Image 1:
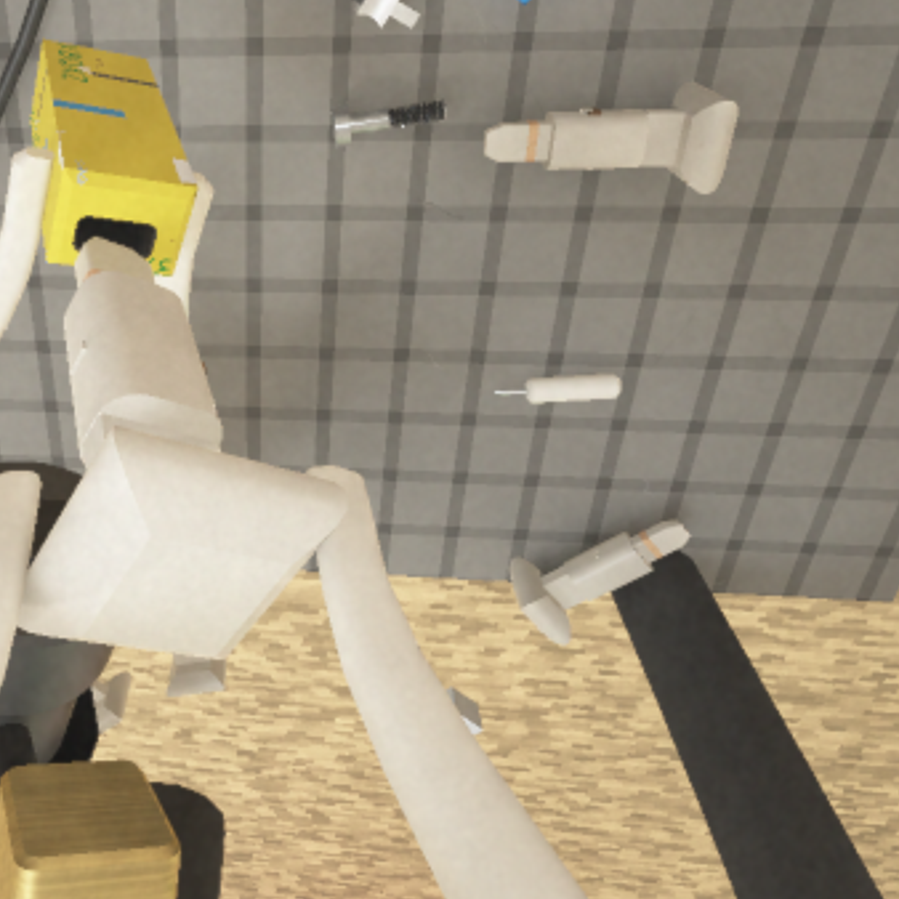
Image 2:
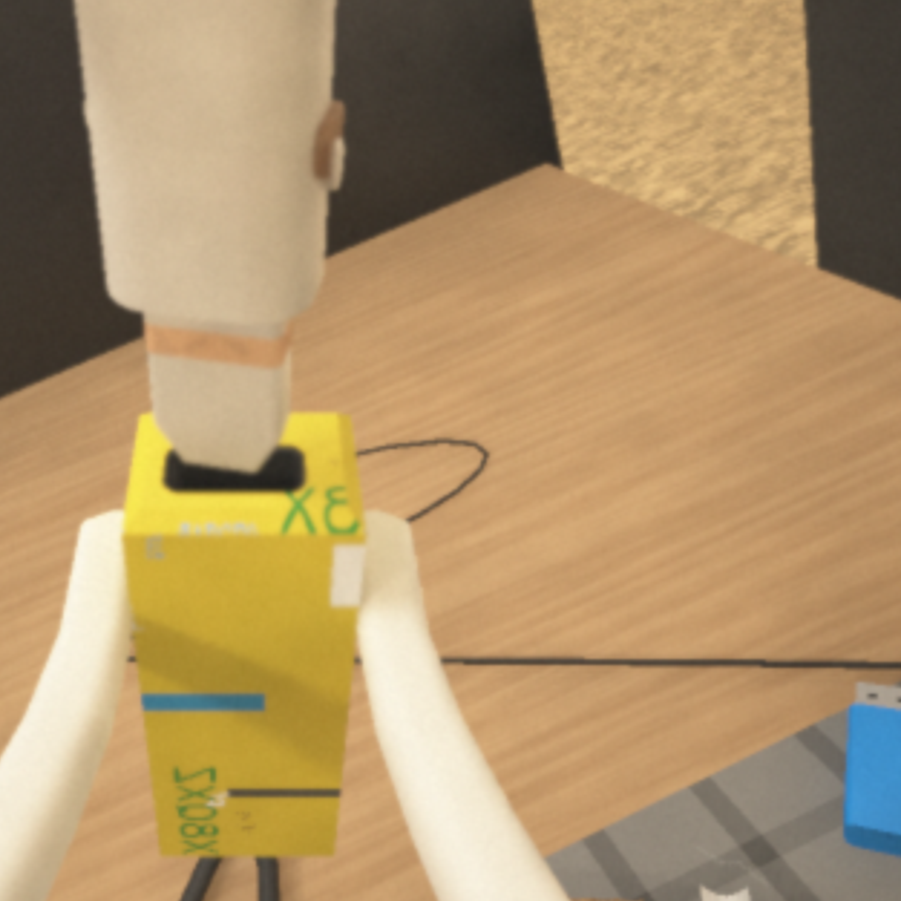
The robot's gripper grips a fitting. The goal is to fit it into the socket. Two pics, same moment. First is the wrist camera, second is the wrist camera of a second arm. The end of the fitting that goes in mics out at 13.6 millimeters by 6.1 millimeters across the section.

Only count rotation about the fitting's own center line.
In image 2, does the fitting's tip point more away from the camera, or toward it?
away
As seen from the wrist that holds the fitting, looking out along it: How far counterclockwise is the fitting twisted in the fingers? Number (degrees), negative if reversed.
-28
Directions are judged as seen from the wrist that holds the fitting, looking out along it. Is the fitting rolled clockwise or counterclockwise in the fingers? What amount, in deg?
28° clockwise
